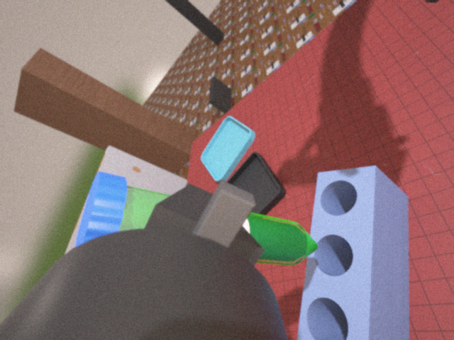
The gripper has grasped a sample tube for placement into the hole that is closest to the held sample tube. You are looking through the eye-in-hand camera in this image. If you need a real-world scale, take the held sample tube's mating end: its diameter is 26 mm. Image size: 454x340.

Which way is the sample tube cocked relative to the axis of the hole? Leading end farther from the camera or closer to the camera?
closer

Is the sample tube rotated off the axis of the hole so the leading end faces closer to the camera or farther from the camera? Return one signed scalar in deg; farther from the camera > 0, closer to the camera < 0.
-2

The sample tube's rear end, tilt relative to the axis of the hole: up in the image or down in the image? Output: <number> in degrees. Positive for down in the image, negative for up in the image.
8

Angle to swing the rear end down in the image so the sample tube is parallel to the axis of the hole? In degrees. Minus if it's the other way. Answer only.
-8

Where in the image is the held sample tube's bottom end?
(313, 245)

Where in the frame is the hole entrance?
(332, 254)

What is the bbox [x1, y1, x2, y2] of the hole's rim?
[314, 234, 353, 276]

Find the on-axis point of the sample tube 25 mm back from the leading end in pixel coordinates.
(287, 242)

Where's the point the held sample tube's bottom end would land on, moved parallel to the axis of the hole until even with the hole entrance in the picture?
(331, 253)

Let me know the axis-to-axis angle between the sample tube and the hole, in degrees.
9
